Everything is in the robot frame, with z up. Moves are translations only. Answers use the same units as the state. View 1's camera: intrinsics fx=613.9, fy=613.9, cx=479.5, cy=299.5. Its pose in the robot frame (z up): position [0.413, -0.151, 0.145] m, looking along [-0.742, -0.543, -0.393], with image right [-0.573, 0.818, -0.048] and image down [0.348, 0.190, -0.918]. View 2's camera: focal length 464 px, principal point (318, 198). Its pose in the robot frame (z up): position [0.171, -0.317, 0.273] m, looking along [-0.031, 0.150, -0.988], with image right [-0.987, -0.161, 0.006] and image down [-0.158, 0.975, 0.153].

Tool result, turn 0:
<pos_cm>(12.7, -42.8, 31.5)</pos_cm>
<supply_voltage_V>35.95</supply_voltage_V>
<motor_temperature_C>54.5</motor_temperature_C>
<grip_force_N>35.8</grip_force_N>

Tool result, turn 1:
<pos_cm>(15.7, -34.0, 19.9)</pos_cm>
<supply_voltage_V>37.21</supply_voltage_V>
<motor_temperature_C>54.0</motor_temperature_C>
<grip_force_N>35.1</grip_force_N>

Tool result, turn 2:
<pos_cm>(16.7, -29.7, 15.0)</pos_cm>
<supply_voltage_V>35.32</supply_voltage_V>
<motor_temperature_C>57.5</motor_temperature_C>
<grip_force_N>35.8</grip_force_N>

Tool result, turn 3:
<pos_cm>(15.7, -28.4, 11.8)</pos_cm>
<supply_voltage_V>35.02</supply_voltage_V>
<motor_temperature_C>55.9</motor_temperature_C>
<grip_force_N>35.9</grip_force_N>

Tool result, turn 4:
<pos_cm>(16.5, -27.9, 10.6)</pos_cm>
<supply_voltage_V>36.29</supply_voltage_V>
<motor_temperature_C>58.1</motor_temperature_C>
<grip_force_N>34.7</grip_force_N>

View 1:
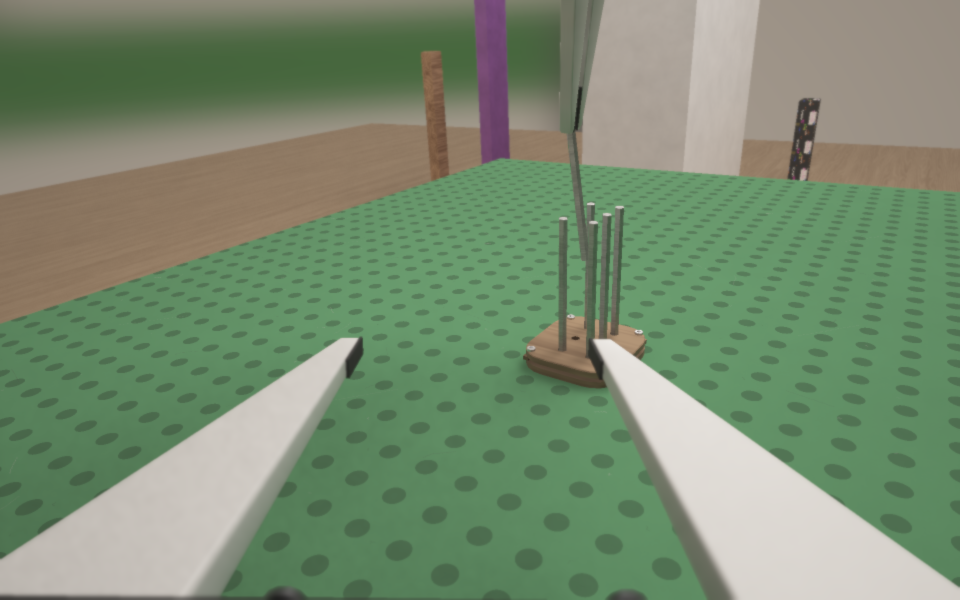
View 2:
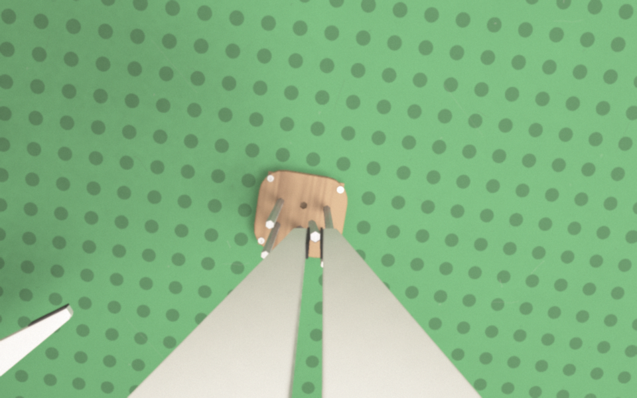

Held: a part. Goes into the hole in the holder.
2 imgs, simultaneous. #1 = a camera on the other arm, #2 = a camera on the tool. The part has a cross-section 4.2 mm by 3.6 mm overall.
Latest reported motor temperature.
58.1 C
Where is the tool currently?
(16.5, -27.9, 10.6)
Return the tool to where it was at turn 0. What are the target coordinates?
(12.7, -42.8, 31.5)
